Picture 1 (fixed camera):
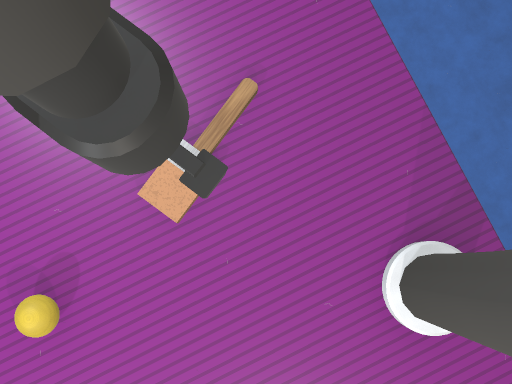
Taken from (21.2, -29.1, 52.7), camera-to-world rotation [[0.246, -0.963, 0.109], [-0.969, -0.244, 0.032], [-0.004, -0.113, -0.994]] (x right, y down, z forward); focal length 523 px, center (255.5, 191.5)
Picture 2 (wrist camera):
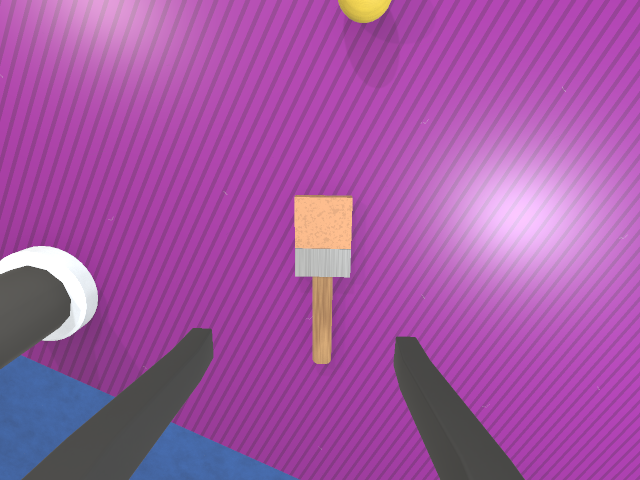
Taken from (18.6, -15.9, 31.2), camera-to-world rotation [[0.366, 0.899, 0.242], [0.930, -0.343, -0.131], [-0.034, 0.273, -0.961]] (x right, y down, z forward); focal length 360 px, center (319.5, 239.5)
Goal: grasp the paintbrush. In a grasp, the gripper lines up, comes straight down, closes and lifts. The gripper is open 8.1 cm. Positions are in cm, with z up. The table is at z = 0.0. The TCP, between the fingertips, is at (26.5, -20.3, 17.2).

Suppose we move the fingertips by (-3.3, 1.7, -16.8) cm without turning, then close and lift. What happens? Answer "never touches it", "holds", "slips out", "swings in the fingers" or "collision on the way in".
holds

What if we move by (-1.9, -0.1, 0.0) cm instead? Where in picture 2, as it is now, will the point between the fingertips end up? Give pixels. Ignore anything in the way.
(283, 312)

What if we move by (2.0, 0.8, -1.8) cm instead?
(334, 355)
